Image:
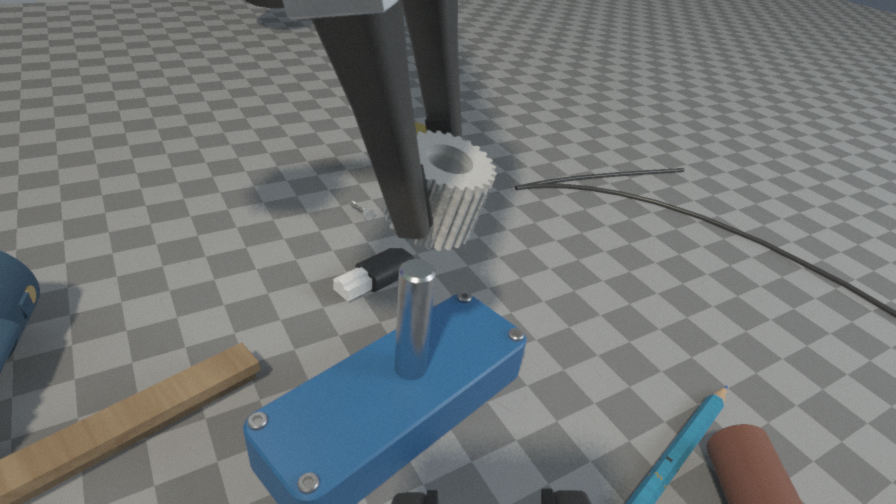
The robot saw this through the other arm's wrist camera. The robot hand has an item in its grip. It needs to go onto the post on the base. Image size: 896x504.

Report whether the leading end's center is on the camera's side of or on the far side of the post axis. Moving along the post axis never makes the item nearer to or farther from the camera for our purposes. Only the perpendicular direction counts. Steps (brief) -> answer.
Leading end at (428, 219), post at (417, 268)
Gap along the axis ≈ 18.0 mm
Pushed straight on, it lands at (424, 263)
Its miss has a component of 5.5 px away from the camera
Scale that way ≈ 1.84 px/mm
Offset = 5.5 / 1.84 = 3.0 mm
=> far side
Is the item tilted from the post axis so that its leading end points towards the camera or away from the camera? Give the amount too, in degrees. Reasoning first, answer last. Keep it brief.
If it were straight, the item would be seen about 57° from end-on
It's seen about 52° from end-on
Its back end leans 57 - 52 = 5° towards the camera, so its leading end points away from the camera
=> 5° away
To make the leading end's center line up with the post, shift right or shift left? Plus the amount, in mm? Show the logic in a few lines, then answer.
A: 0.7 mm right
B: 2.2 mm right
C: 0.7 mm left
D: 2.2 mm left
Leading end at (428, 219), post at (417, 268)
Gap along the axis ≈ 18.0 mm
Pushed straight on, it lands at (424, 263)
Its miss has a component of 6.6 px right
Scale that way ≈ 2.99 px/mm
Offset = 6.6 / 2.99 = 2.2 mm
=> D
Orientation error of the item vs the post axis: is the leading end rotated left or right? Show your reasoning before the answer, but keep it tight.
Leading end at (428, 219)
20 mm back along its center line: (446, 168)
If it were straight, that would be at (433, 162)
The difference has a component of 13.3 px right
At about 3.38 px/mm, that's 13.3 / 3.38 = 3.9 mm
Its back end leans asin(3.9 / 20) = 11° that way, so its leading end points left
=> left
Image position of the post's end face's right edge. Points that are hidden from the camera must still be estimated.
(433, 269)
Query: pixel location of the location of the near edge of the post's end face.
(416, 278)
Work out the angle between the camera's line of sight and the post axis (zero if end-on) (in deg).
52
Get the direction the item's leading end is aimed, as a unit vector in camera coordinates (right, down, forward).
[-0.28, 0.71, 0.65]
